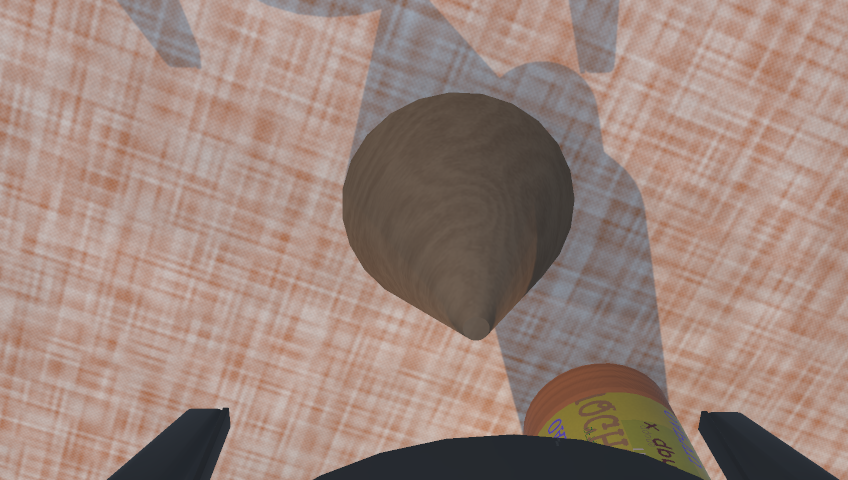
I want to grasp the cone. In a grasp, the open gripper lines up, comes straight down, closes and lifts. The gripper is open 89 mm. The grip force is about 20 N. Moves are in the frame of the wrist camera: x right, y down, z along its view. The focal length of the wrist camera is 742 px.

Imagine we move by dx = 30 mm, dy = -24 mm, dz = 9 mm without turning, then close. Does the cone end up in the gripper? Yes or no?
Yes
